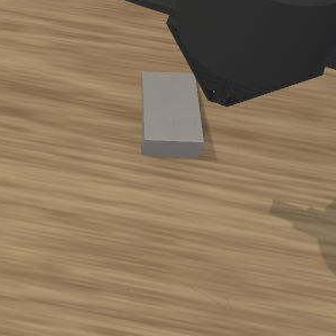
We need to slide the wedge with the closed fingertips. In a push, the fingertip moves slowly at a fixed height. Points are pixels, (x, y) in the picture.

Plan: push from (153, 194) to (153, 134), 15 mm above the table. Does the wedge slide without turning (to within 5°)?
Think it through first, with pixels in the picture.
In the picture, it goes mostly up.
The center of mass is at (170, 119).
The push's line passes left of the center of mass.
Pushing up, left of the center of mass, turns it clockwise.
Answer: No
